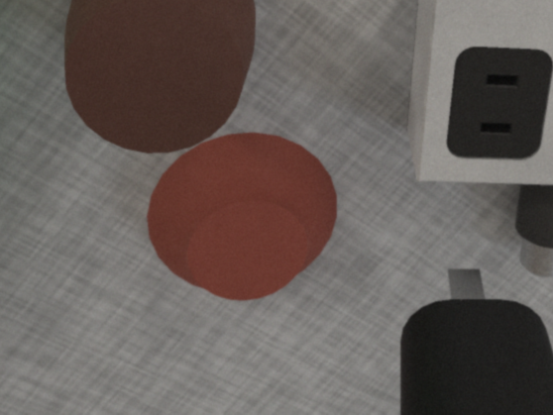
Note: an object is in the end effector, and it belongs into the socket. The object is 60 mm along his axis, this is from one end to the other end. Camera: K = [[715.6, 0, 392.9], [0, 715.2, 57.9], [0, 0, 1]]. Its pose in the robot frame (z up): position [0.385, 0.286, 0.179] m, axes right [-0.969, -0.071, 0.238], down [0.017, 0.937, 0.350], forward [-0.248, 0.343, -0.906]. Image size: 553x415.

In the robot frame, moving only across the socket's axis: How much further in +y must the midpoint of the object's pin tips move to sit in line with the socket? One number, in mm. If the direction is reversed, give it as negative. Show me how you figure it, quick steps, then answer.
Move right ≈ 21.7 mm, along [-0.90, -0.40, 0.16]
Move away from the camera ≈ -18.8 mm, along [-0.39, 0.92, 0.07]
y: 21.7 × -0.4 + -18.8 × 0.92 = -26.0 mm
Answer: -26.0

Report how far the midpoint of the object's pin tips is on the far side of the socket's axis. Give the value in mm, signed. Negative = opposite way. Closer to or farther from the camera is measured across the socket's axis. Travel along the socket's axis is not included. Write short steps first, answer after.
Tip at (462, 297), socket at (499, 105)
Gap along the axis ≈ 38.7 mm
Pushed straight in, it lands at (438, 196)
Its miss has a component of 66.8 px away from the camera
Scale that way ≈ 3.55 px/mm
Offset = 66.8 / 3.55 = 18.8 mm
Answer: 18.8

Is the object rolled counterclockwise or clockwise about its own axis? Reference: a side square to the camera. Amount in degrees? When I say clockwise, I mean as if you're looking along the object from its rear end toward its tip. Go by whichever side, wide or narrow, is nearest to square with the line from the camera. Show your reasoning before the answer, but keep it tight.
Across its tip, its midline runs from (447, 297) to (478, 297)
Square to the camera, that would run from (447, 299) to (477, 295)
So it's rolled about 9° clockwise
Answer: clockwise, 9 deg

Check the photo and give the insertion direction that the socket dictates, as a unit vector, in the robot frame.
[-0.17, 0.00, -0.99]

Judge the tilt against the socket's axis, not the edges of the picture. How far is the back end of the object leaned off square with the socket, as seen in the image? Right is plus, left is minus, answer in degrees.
-3°

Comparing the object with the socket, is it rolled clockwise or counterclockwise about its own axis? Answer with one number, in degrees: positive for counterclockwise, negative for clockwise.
4

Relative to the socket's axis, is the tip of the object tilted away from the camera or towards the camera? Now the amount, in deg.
away, 2 deg

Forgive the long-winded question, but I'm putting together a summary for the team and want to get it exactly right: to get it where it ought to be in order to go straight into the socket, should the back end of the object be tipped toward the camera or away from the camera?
Away

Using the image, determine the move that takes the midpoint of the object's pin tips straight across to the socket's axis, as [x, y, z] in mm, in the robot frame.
[-12.3, -25.9, 2.1]

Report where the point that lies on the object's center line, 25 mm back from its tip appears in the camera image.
(475, 391)

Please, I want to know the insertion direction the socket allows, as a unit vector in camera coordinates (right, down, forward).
[-0.07, -0.35, 0.94]

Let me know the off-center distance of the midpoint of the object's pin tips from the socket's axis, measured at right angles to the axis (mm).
28.7 mm
